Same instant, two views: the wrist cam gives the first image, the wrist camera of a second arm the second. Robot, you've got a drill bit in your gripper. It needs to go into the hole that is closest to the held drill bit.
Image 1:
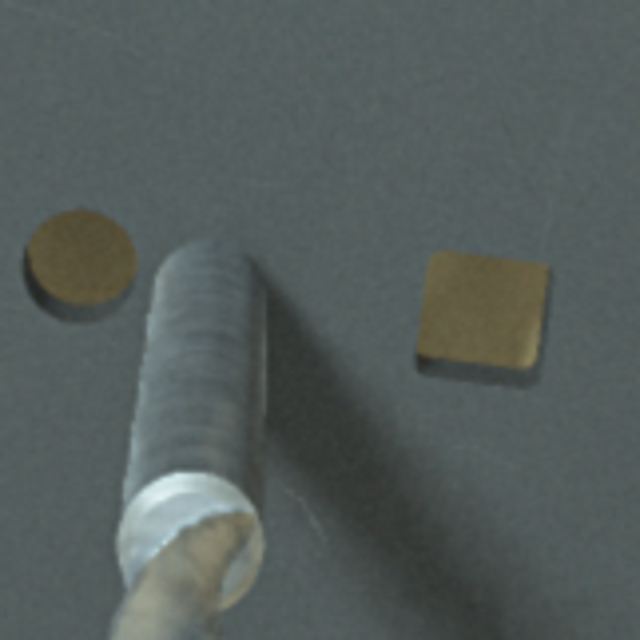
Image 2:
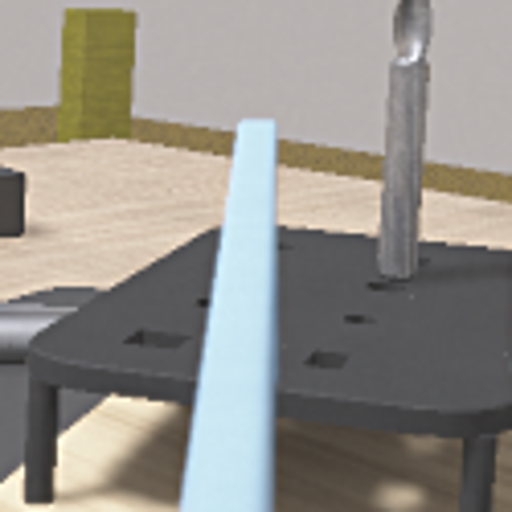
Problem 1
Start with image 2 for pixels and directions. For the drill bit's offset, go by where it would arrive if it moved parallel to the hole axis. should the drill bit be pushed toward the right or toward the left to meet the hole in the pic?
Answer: toward the left

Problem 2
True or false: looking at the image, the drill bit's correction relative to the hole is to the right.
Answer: False

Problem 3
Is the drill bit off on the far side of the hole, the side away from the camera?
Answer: Yes

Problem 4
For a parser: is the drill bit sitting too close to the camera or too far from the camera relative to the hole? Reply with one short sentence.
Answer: It is too far from the camera.

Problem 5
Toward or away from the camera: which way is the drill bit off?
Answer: Away from the camera
